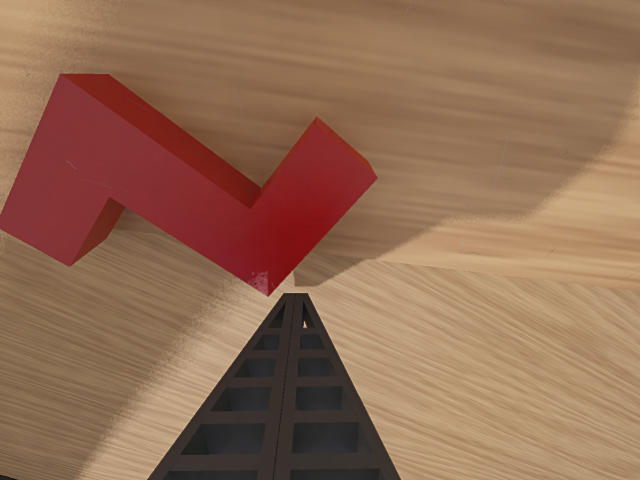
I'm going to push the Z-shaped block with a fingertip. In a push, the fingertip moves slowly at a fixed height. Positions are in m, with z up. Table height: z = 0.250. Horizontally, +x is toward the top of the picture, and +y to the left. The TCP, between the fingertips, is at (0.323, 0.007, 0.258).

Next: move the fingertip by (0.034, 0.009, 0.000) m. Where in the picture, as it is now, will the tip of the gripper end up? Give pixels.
(269, 227)

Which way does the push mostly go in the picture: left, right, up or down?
up

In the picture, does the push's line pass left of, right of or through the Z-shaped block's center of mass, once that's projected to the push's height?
Right of it

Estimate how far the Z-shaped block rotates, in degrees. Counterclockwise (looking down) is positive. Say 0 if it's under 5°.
15
